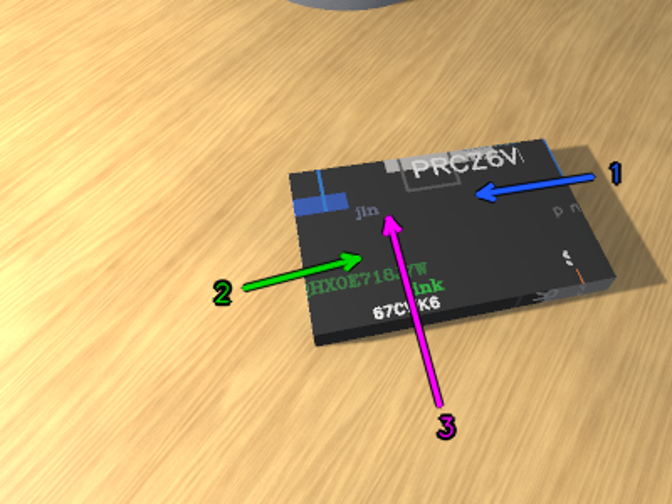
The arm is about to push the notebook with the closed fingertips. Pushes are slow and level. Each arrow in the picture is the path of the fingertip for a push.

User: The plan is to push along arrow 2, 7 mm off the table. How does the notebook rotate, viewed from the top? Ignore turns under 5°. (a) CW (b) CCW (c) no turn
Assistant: c
